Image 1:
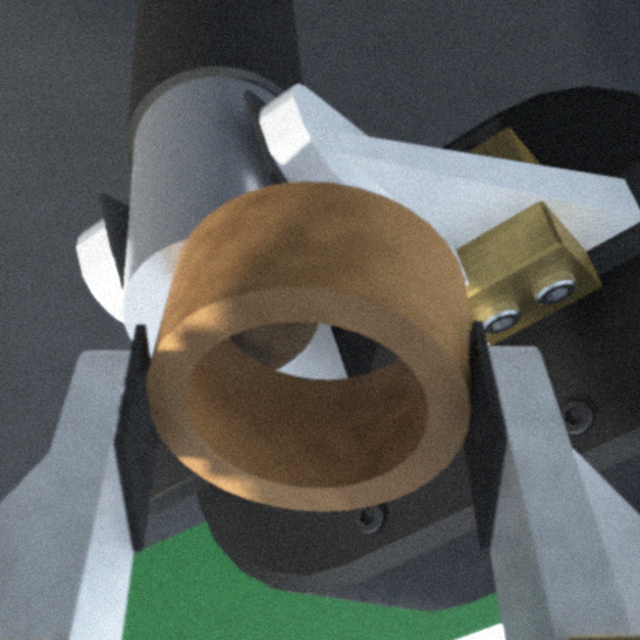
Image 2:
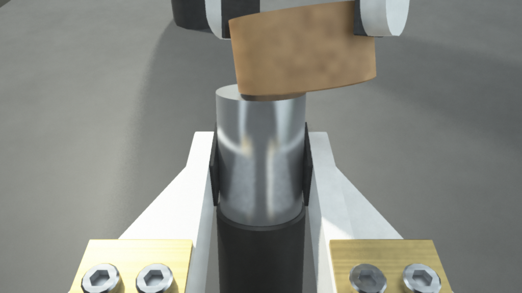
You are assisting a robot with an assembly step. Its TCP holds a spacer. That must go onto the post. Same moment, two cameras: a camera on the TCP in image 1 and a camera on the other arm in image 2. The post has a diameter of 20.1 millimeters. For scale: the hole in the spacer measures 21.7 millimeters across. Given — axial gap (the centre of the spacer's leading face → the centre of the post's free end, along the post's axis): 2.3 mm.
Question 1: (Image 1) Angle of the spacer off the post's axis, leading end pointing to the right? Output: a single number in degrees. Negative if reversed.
9

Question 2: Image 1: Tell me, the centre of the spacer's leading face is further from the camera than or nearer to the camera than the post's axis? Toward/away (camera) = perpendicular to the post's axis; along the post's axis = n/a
Nearer

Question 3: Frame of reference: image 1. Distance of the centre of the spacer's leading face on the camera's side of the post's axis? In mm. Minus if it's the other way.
2.7
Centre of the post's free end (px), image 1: (222, 313)
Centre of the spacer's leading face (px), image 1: (319, 302)
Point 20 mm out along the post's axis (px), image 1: (225, 465)
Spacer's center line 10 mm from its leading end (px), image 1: (311, 374)
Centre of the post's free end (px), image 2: (260, 91)
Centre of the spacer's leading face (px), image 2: (305, 83)
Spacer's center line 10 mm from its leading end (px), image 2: (301, 35)
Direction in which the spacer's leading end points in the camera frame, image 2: [0.13, 0.96, 0.25]
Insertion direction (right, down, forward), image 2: [0.00, 0.94, 0.34]
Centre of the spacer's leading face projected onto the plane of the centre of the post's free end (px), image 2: (305, 94)
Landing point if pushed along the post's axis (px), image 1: (317, 287)
